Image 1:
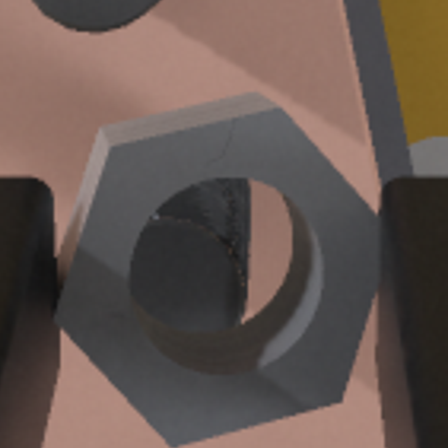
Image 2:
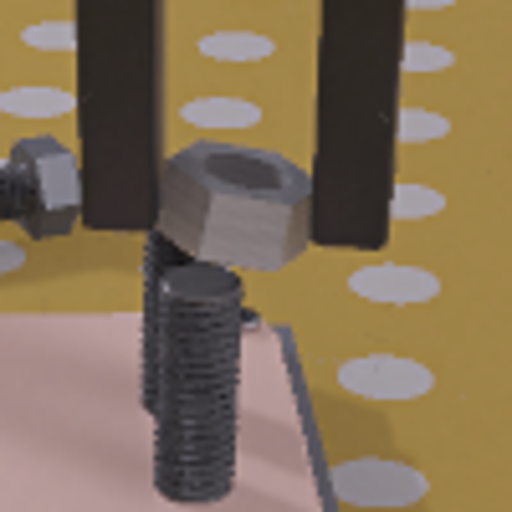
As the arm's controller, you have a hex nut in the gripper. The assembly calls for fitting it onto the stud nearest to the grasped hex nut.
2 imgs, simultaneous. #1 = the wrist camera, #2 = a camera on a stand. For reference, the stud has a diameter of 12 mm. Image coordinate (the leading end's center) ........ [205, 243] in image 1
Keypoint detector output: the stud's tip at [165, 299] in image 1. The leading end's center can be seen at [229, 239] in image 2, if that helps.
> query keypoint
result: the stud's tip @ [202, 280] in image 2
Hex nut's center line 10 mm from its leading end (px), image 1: [226, 275]
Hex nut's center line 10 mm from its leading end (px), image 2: [245, 173]
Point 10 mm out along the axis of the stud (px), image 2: [205, 213]
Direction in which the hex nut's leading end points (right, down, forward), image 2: [-0.19, 0.85, 0.50]
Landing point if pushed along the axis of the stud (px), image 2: [228, 266]
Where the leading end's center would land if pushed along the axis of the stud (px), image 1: [208, 228]

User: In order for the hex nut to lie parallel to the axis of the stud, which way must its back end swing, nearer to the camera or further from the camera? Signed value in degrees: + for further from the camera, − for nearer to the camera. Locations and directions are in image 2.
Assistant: -2

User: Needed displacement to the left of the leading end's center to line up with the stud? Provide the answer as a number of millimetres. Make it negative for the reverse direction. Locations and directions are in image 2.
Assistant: 4

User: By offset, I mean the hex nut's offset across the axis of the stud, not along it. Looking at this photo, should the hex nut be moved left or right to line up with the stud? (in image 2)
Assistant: It should be moved left.

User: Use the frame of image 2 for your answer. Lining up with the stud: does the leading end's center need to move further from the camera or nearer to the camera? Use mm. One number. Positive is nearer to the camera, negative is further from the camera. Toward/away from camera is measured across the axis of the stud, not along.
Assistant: 5

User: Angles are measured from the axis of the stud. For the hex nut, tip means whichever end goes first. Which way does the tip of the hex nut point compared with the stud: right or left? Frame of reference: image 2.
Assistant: Left

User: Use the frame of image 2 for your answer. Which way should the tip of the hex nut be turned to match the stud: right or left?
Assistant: Right

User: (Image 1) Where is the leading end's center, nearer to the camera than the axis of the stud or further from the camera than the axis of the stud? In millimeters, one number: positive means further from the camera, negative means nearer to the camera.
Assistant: -6

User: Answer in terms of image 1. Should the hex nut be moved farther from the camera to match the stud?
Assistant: Yes
